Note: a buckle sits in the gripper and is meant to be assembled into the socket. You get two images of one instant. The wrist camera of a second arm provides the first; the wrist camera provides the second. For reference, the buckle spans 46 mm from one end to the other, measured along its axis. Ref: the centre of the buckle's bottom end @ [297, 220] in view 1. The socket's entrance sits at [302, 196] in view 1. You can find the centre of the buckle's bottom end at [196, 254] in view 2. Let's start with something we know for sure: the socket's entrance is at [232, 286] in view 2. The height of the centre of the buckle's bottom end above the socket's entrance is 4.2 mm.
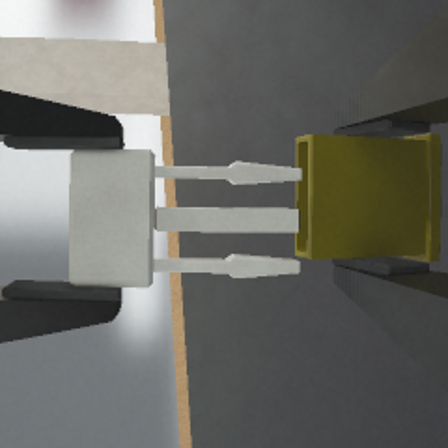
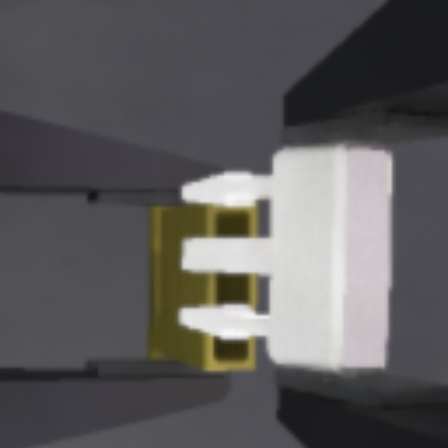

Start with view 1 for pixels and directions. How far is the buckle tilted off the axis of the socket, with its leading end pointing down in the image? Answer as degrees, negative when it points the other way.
1

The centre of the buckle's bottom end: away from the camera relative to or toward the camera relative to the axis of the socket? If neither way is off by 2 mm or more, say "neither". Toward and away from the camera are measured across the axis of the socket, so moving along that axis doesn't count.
Toward

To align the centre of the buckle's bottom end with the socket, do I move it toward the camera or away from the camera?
Away

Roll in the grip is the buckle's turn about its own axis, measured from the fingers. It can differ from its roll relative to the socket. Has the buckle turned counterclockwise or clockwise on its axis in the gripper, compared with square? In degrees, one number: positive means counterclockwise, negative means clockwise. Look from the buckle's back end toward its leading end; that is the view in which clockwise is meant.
0

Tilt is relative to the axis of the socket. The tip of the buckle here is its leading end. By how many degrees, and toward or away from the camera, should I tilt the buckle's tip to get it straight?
10 degrees, away from the camera.
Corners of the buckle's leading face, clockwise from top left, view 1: [295, 169], [301, 168], [299, 273], [293, 270]
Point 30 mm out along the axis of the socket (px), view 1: [166, 195]
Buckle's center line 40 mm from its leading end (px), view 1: [99, 217]
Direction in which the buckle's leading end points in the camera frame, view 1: [1.00, 0.02, 0.02]
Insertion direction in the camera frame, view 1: [0.98, 0.01, 0.19]
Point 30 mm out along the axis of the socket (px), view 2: [300, 292]
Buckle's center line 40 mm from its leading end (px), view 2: [340, 257]
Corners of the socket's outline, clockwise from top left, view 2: [215, 209], [250, 210], [248, 361], [213, 362]
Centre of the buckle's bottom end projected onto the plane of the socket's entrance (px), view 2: [189, 254]
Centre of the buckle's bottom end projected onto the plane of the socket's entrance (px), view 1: [316, 220]

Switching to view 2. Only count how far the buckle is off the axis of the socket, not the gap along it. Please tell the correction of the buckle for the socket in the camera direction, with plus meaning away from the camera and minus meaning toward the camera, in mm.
+7.2 mm

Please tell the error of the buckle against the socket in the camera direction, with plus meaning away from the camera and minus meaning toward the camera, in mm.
-7.2 mm
